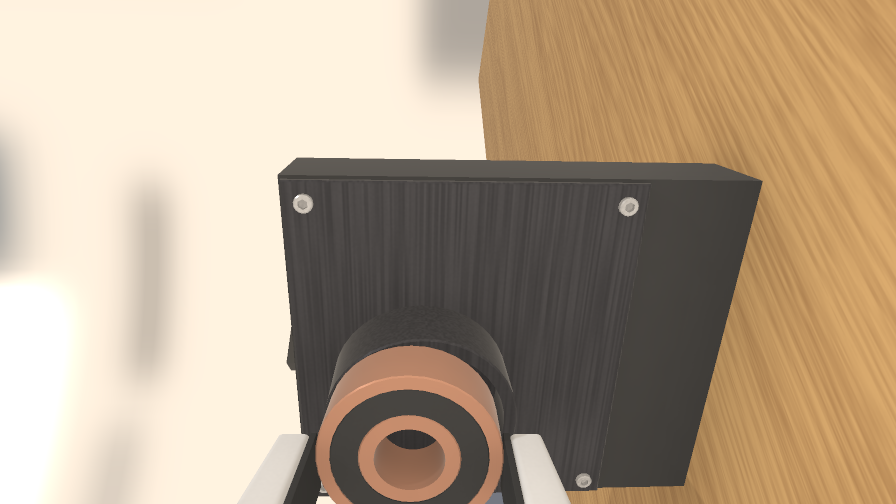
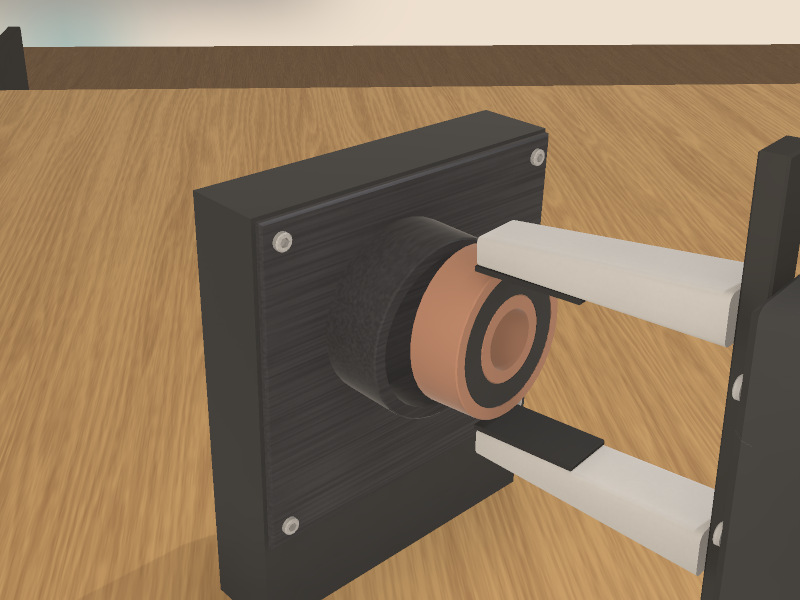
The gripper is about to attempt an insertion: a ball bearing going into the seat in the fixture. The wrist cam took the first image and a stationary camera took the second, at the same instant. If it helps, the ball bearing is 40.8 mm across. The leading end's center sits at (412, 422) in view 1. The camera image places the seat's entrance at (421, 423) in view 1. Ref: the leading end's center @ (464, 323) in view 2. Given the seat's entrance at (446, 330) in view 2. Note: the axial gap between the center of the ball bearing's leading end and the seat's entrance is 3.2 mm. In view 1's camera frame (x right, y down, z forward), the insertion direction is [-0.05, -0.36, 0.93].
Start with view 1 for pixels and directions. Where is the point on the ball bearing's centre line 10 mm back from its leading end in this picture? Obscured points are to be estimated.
(410, 449)

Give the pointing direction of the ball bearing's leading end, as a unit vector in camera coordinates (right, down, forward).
[0.00, -0.29, 0.96]

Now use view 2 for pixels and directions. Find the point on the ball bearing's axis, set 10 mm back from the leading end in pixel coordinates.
(497, 335)

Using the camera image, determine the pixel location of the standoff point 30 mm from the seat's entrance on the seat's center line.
(540, 378)

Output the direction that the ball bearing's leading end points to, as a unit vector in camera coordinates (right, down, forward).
[-0.75, -0.27, 0.61]

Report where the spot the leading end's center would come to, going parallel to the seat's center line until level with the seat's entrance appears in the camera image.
(455, 318)

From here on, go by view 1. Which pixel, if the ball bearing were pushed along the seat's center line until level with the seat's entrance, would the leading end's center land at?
(412, 413)

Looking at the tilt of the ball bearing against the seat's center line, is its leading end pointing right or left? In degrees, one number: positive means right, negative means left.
3

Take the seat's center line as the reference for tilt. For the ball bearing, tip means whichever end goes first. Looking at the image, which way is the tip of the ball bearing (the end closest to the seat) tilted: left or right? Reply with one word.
right

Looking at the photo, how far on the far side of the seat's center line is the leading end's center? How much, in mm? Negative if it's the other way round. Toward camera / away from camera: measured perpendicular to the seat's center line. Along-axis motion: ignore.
-3.1

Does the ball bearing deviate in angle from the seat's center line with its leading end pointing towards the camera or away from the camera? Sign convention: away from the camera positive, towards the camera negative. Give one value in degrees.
5

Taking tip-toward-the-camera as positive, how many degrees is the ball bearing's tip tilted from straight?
-5 degrees

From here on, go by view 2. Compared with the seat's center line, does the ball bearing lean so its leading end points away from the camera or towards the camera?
Towards

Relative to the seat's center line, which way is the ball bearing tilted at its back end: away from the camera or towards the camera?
Away
